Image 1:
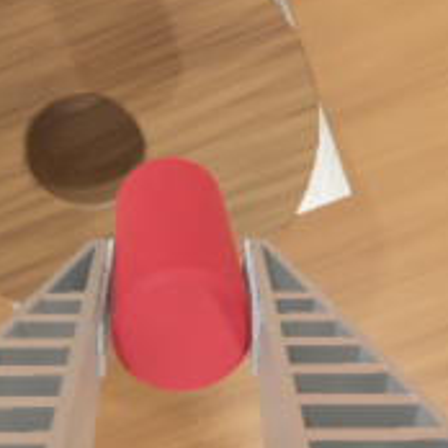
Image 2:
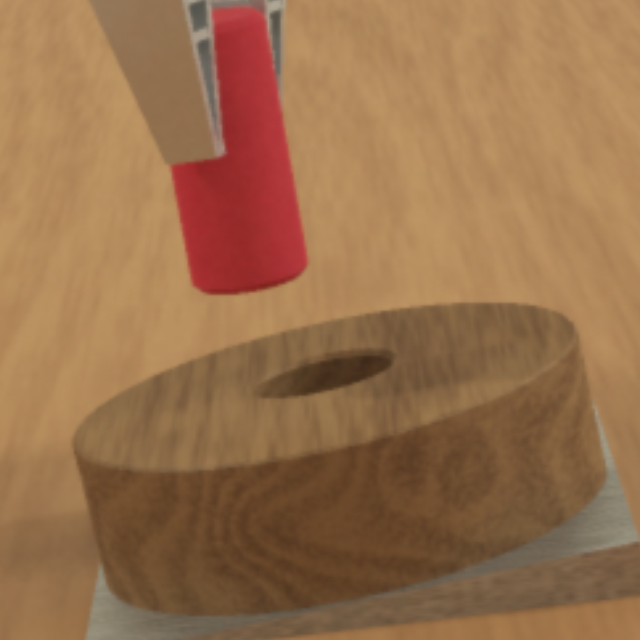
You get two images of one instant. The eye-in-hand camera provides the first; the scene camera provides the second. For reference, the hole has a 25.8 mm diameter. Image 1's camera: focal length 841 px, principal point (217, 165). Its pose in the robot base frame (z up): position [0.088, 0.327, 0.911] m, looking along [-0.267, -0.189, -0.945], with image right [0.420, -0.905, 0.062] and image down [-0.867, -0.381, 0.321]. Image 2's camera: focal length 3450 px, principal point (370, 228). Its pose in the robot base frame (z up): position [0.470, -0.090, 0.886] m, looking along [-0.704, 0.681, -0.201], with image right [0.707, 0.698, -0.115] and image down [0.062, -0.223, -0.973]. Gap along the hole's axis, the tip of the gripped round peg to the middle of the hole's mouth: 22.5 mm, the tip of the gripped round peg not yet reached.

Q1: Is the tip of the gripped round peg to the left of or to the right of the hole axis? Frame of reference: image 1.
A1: Right
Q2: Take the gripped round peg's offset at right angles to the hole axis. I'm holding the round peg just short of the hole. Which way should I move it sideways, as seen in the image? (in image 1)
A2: Left.
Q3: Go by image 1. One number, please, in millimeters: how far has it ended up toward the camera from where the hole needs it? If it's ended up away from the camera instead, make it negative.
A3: -1.0 mm
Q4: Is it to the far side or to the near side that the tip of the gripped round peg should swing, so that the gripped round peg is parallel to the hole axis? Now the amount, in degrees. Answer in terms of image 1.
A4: Near side, 3 deg
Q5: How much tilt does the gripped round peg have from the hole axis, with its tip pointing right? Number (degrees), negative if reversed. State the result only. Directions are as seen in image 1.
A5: 0
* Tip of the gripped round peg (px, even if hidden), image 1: (169, 204)
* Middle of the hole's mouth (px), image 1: (85, 153)
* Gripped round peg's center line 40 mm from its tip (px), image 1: (181, 313)
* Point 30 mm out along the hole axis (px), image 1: (78, 218)
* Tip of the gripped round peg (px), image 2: (251, 280)
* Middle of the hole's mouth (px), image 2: (321, 373)
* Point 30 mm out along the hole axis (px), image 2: (285, 212)
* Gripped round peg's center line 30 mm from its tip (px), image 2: (221, 112)
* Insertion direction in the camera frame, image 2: [0.21, 0.96, 0.20]
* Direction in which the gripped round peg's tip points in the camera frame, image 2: [0.17, 0.96, 0.22]
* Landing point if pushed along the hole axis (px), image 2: (279, 403)
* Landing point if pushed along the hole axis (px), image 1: (164, 158)
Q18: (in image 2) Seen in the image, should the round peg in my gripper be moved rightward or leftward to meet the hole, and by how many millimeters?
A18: Rightward, 8.5 mm
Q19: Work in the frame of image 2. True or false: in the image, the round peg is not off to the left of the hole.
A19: False
